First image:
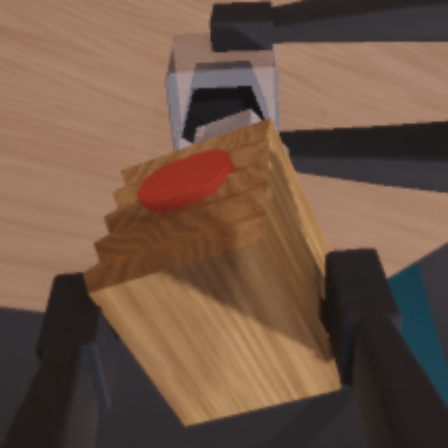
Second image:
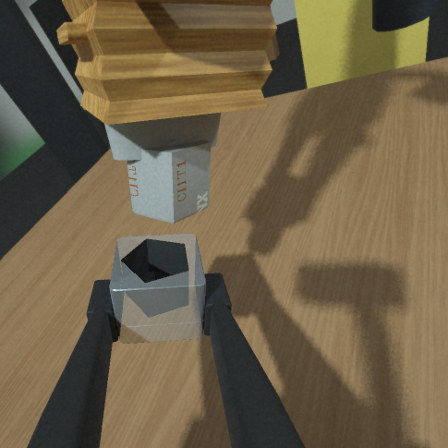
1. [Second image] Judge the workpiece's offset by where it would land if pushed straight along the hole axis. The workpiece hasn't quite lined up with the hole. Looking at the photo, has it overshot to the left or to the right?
It has overshot to the right.
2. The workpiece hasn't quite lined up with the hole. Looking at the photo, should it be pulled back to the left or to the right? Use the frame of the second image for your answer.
It should be pulled back to the left.
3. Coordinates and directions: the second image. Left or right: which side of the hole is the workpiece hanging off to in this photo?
right
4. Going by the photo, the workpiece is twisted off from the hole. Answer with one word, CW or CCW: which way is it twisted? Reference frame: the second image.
CCW
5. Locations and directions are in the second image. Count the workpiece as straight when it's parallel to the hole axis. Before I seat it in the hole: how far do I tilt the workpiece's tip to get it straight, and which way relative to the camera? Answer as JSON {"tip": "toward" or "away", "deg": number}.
{"tip": "away", "deg": 4}
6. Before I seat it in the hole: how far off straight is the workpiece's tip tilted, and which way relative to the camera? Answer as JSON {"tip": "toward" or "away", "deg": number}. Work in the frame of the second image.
{"tip": "toward", "deg": 4}
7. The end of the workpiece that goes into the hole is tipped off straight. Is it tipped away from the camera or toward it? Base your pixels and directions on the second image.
toward
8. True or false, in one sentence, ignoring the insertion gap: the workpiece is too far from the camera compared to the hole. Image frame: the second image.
False, it is not too far from the camera.
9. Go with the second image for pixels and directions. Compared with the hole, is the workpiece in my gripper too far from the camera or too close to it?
It's too close to the camera.
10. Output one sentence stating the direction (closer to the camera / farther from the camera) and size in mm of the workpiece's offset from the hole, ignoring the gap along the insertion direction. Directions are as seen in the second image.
The workpiece is 5 mm closer to the camera.
